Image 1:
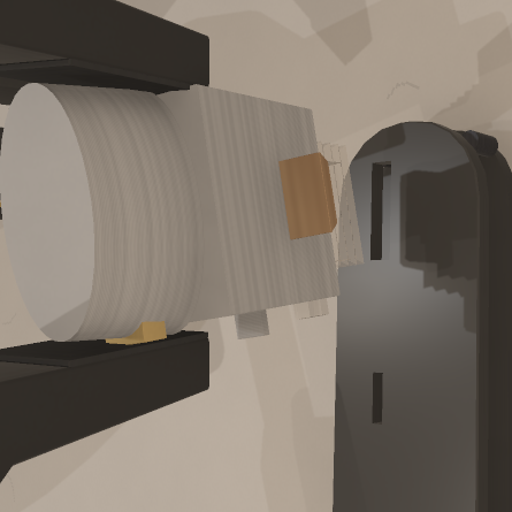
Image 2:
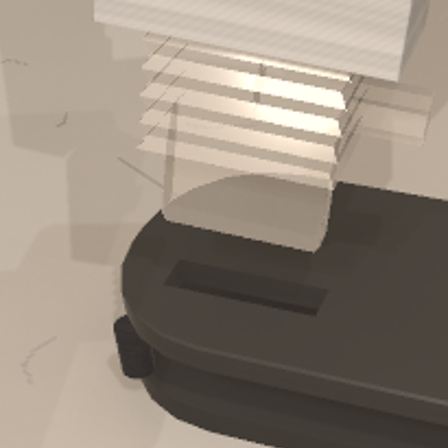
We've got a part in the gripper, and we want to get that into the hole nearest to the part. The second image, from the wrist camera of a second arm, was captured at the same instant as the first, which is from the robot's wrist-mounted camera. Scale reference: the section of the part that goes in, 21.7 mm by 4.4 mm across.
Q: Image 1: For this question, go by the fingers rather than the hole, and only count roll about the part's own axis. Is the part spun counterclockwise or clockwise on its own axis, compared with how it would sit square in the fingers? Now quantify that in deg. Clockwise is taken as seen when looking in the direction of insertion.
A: counterclockwise, 10°
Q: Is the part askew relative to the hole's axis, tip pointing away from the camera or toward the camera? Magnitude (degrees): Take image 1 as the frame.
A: away, 15°
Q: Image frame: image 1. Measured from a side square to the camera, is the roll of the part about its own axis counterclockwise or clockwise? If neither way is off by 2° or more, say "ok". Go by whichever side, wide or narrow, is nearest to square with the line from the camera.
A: counterclockwise
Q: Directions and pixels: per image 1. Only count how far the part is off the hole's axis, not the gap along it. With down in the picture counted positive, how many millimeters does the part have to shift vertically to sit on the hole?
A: -1 mm
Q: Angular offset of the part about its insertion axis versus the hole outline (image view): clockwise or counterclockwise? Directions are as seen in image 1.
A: counterclockwise
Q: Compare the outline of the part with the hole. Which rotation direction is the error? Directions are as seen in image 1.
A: Counterclockwise
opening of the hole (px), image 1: [380, 210]
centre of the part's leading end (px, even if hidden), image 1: [343, 211]
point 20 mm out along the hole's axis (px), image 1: [320, 202]
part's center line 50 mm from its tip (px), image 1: [200, 211]
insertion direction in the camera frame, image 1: [0.58, 0.08, 0.81]
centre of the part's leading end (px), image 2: [243, 229]
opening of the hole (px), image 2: [245, 287]
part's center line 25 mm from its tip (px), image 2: [264, 41]
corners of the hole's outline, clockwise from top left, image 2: [179, 259], [329, 289], [315, 316], [162, 284]
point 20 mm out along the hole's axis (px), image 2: [233, 166]
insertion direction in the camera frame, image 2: [0.06, 0.64, 0.77]
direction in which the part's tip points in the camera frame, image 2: [-0.12, 0.77, 0.62]
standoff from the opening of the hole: 11 mm
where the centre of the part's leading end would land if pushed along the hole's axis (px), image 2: [249, 294]
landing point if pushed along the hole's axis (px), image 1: [376, 216]
